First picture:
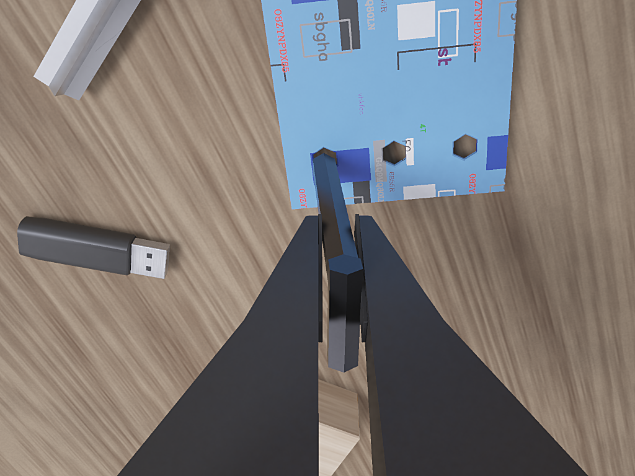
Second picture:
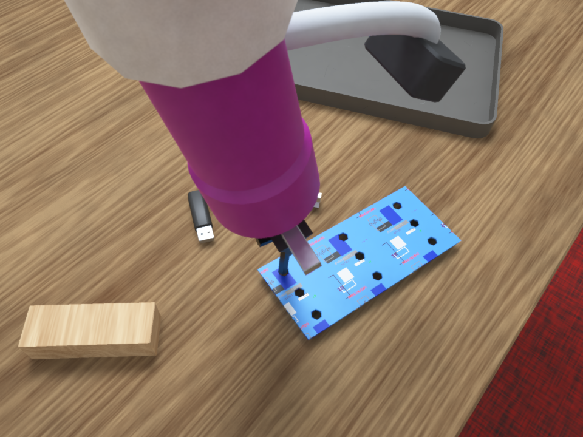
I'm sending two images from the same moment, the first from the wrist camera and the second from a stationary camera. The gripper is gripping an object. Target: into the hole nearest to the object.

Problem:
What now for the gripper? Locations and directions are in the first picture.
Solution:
Swing the object's rear end 5° left, pivoting on its tip. Roll it 6° counterclockwise, as seen from its rear end. Move the object 0.7 mm to the near side. Then push it straight in.
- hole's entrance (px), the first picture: (325, 160)
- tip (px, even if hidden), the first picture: (323, 164)
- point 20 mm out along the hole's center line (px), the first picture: (324, 188)
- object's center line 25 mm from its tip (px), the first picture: (330, 200)
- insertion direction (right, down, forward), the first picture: [0.02, -0.50, 0.86]
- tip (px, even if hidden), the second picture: (282, 270)
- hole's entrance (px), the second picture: (283, 271)
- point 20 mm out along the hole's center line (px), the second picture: (284, 257)
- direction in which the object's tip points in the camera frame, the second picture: [-0.07, 0.52, 0.85]
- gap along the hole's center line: 1.3 mm
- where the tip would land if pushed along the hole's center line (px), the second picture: (282, 271)
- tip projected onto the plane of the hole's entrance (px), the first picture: (323, 162)

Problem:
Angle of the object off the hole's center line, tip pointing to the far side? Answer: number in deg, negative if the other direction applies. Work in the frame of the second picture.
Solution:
4

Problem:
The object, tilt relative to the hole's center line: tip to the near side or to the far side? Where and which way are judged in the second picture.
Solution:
far side
